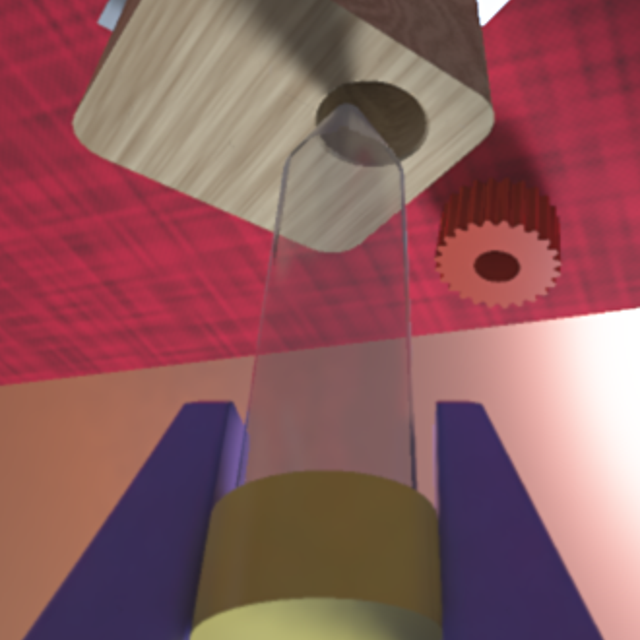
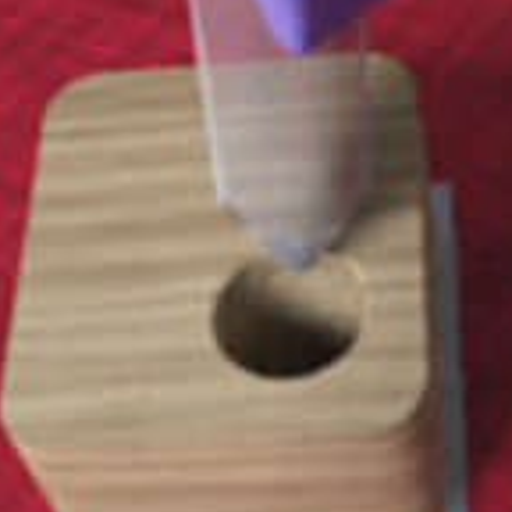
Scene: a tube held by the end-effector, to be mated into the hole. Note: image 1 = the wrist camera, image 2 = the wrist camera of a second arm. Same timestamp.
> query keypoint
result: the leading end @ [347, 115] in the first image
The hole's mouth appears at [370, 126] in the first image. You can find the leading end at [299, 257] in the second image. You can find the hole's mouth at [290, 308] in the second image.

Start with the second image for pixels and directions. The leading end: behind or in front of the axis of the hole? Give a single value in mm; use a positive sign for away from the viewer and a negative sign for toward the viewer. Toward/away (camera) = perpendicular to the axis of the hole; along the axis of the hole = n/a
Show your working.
The second image: leading end at [299, 257], hole at [290, 308]
The first image: leading end at [347, 115], hole at [370, 126]
Let g be the gap along the axis, d the offset away from the second image's camera, and s the offset to the right in the second image
s ≈ 3.2 mm
In the second image it looks 6.5 mm out along the axis: 0.55 g + 0.84 d - 0.01 s = 6.5
In the first image it looks -1.8 mm out along the axis: 0.68 g - 0.26 d - 0.69 s = -1.8
Solving: g = 2.9 mm, d = 5.9 mm
Final answer: 5.9

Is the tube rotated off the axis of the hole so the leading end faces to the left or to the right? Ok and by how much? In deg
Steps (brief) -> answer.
Leading end at [299, 257]
30 mm back along its center line: [287, 117]
If it were straight, that would be at [265, 126]
The difference has a component of 23.6 px to the right
At about 7.83 px/mm, that's 23.6 / 7.83 = 3.0 mm
Its rear end leans asin(3.0 / 30) = 6° that way, so its leading end points to the left
Final answer: left, 6°

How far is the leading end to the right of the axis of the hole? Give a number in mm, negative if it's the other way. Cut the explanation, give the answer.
3.2
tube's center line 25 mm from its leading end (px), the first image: [342, 206]
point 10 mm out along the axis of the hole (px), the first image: [369, 162]
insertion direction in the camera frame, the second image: [0.11, 0.63, 0.77]
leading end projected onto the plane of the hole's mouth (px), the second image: [302, 268]
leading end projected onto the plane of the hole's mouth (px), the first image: [347, 105]

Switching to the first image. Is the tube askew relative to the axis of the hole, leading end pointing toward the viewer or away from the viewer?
away

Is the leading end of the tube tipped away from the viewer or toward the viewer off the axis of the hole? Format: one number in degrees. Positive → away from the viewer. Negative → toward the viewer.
6
